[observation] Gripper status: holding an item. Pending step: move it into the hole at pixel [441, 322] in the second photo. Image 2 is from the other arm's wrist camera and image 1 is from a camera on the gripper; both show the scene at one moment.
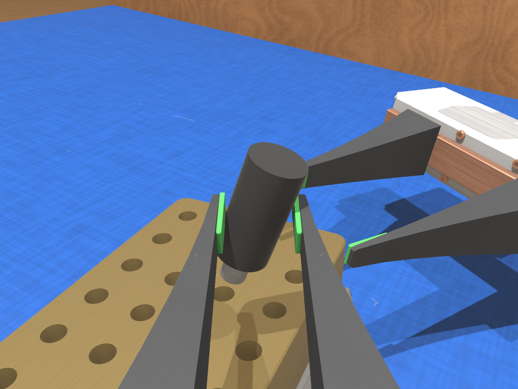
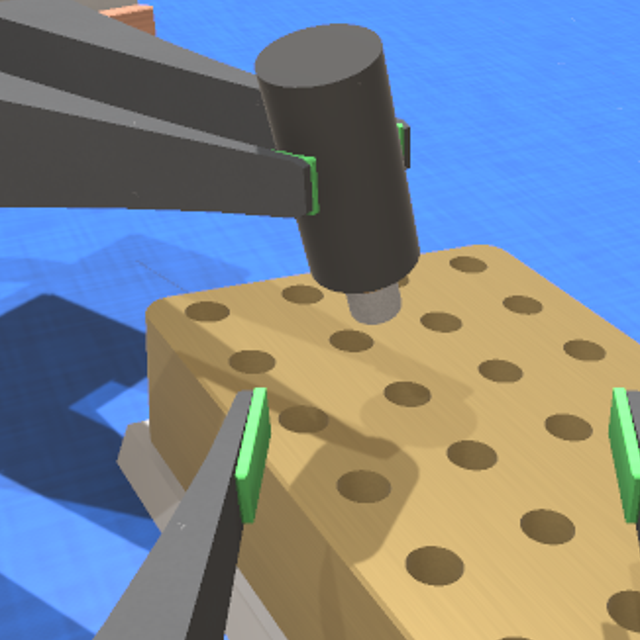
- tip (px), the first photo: (232, 275)
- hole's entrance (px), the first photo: (102, 353)
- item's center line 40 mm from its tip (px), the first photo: (268, 184)
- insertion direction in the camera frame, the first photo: [0.00, 0.88, 0.48]
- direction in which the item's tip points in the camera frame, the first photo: [-0.31, 0.79, 0.53]
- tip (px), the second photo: (376, 308)
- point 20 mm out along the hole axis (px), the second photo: (451, 241)
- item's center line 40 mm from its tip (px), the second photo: (330, 109)
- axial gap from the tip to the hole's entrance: 25.7 mm
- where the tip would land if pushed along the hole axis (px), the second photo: (365, 427)
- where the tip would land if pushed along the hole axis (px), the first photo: (234, 329)

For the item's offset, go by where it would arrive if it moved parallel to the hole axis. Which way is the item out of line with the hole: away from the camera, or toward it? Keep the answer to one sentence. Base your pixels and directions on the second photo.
It is out of line toward the camera.

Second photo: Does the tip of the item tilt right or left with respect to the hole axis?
right

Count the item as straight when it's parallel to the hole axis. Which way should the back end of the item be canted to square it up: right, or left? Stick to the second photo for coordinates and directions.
It should be canted right.

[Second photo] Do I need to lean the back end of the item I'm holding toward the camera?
No.

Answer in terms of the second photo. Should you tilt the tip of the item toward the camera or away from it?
toward

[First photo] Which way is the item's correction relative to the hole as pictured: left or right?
Left

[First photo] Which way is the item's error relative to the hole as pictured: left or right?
Right
